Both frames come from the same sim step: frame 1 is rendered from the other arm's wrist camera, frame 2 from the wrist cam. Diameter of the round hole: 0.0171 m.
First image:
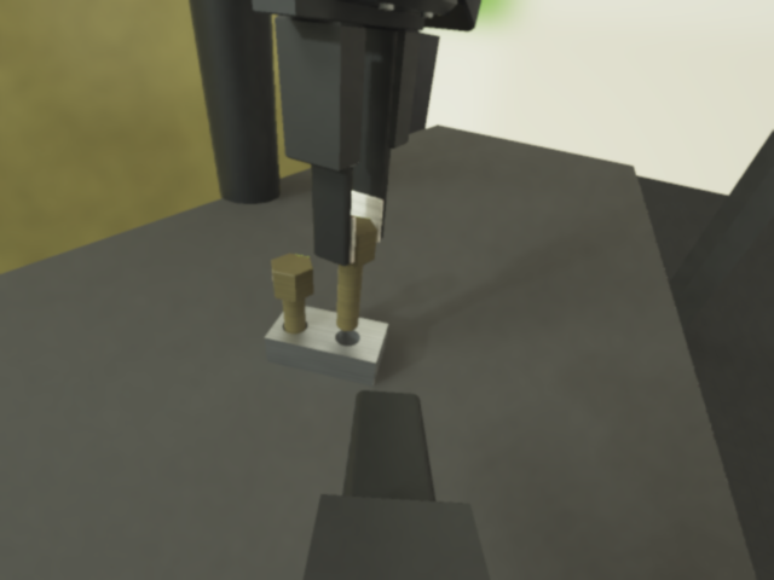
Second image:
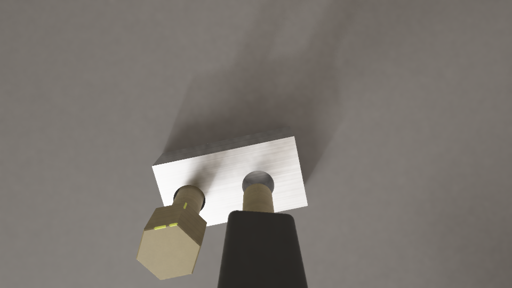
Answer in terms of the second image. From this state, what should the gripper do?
It's lined up and straight, so push it straight in.
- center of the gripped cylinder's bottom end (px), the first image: [347, 323]
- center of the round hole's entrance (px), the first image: [347, 337]
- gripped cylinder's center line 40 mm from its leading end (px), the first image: [350, 272]
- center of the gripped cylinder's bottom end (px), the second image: [257, 196]
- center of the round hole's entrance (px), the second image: [258, 185]
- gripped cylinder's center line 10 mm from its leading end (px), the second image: [258, 205]
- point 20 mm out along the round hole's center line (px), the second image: [258, 202]
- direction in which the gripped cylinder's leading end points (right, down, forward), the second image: [-0.01, -0.26, 0.97]
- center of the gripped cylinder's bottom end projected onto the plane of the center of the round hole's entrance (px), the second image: [257, 187]
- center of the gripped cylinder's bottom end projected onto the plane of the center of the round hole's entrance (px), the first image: [346, 337]
